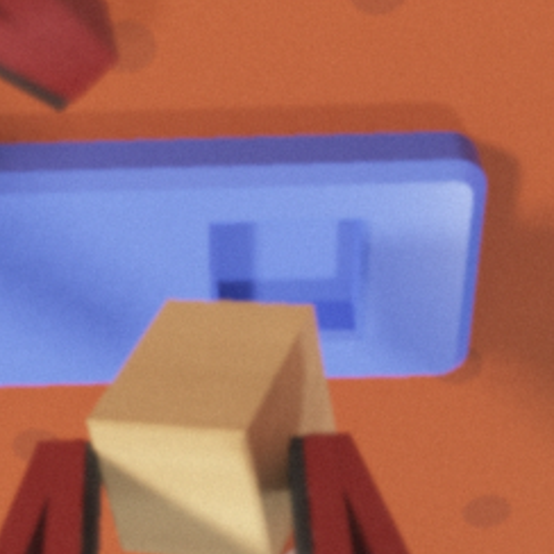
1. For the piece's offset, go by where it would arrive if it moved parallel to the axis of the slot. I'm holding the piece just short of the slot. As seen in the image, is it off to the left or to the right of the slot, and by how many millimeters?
To the left, 4.7 mm
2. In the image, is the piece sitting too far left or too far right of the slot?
Left
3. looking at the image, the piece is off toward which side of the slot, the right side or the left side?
the left side
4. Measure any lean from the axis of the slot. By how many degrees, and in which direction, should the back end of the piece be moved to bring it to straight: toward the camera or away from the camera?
6.7°, away from the camera
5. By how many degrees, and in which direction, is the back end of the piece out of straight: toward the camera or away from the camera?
6.7°, toward the camera
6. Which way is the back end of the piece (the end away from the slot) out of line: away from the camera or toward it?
Toward it
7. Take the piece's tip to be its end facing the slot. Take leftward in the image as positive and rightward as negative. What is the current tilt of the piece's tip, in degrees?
-21.0°
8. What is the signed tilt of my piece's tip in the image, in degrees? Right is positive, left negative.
21.0°
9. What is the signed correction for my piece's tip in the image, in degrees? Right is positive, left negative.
-21.0°
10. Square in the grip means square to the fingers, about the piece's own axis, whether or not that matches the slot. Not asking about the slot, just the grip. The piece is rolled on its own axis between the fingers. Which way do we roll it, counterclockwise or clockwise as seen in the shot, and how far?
Clockwise, 10.0°
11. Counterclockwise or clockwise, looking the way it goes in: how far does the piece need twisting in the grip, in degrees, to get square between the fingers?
clockwise, 10.0 degrees
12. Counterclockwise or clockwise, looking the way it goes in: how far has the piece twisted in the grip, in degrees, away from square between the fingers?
counterclockwise, 10.0 degrees
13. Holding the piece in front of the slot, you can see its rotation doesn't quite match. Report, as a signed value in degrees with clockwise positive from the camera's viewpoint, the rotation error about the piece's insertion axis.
-11.0 degrees
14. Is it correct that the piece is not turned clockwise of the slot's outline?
Yes
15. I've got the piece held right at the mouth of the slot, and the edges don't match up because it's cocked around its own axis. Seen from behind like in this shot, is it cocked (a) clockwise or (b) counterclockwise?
b
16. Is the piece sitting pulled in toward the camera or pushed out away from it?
Pulled in toward the camera, 11.3 mm.
